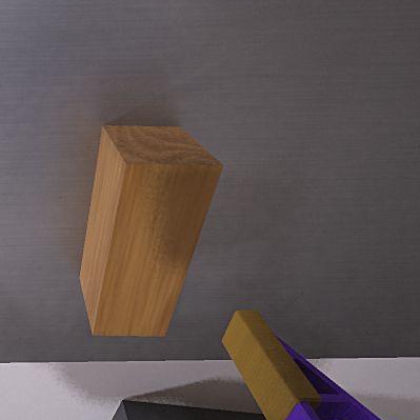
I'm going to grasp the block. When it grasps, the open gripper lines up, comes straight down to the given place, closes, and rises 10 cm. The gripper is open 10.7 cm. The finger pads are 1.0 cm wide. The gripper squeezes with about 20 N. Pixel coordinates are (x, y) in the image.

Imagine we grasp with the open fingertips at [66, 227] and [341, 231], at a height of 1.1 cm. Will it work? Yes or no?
Yes
